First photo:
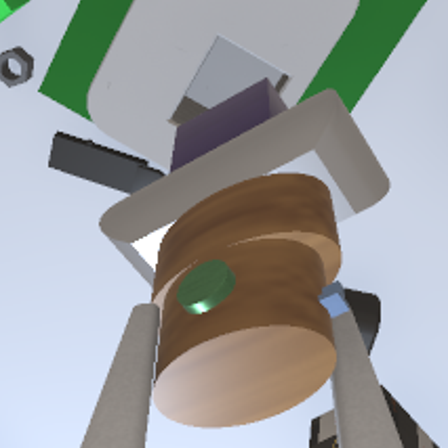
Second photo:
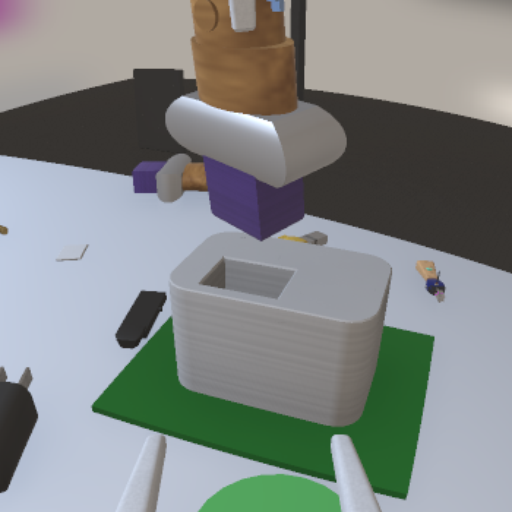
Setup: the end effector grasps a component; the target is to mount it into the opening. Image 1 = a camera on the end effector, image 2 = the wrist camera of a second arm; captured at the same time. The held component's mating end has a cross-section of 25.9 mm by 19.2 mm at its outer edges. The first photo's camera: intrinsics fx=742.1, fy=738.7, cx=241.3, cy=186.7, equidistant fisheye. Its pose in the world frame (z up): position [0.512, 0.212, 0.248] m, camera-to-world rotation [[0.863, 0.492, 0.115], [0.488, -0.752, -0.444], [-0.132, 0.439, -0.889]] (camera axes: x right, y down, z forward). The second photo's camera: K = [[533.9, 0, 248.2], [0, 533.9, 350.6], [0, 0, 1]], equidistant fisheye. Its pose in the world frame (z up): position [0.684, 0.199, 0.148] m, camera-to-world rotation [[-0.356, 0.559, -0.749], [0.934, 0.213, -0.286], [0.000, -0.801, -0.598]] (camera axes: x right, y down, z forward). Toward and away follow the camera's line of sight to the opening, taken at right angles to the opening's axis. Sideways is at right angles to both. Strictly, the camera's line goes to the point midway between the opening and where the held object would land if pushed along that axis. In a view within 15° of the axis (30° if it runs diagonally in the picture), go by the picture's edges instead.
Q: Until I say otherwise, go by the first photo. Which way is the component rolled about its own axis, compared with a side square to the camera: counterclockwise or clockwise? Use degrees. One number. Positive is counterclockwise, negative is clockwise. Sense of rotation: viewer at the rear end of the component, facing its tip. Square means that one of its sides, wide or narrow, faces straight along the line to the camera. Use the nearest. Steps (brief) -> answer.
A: Across its tip, its midline runs from (200, 152) to (285, 106)
Square to the camera, that would run from (192, 129) to (291, 129)
So it's rolled about 32° counterclockwise
Final answer: 32
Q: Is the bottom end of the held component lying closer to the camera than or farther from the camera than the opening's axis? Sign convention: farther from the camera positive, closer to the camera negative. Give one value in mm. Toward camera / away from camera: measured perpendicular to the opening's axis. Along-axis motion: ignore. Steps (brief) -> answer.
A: The first photo: tip at (242, 129), opening at (227, 99)
The second photo: tip at (257, 217), opening at (249, 276)
Let g be the gap along the axis, d the offset away from the first photo's camera, and s the offset to the right in the first photo
s ≈ 6.5 mm
In the first photo it looks 5.5 mm out along the axis: 0.36 g + 0.93 d - 0.04 s = 5.5
In the second photo it looks 20.0 mm out along the axis: 0.88 g + 0.1 d - 0.47 s = 20.0
Solving: g = 26.7 mm, d = -4.1 mm
Final answer: -4.1
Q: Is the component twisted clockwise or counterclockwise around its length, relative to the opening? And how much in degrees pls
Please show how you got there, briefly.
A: Across its tip, its midline runs from (200, 152) to (285, 106)
Matched to the opening, that would run from (218, 166) to (266, 90)
So it's rolled about 29° clockwise
Final answer: clockwise, 29°
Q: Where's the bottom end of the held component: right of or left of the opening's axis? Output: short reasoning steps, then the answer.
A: Tip at (242, 129), opening at (227, 99)
Gap along the axis ≈ 26.8 mm
Pushed straight in, it lands at (254, 94)
Its miss has a component of 23.1 px right
Scale that way ≈ 3.55 px/mm
Offset = 23.1 / 3.55 = 6.5 mm
Final answer: right
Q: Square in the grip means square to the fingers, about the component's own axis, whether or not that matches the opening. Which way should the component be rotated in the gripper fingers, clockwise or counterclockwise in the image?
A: Clockwise
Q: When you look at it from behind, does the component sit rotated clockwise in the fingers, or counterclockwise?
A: counterclockwise
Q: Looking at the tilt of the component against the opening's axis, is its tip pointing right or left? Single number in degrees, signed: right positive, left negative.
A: -9
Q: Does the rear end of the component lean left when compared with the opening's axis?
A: no
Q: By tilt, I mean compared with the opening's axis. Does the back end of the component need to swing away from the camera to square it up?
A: No
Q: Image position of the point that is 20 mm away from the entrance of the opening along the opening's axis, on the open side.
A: (216, 124)
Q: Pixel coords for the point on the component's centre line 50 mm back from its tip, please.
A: (242, 253)
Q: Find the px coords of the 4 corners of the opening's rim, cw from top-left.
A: (217, 35), (289, 77), (237, 158), (169, 120)
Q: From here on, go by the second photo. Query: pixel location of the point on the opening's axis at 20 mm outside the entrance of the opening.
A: (249, 227)
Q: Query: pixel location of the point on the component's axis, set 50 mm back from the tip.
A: (243, 74)
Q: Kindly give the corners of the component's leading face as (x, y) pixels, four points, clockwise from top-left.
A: (214, 215), (253, 196), (302, 219), (261, 241)
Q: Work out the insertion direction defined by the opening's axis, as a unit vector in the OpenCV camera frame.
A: [0.00, 0.80, 0.60]
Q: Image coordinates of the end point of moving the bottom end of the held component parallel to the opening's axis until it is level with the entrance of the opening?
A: (256, 285)
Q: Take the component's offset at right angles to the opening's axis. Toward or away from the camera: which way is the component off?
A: Toward the camera
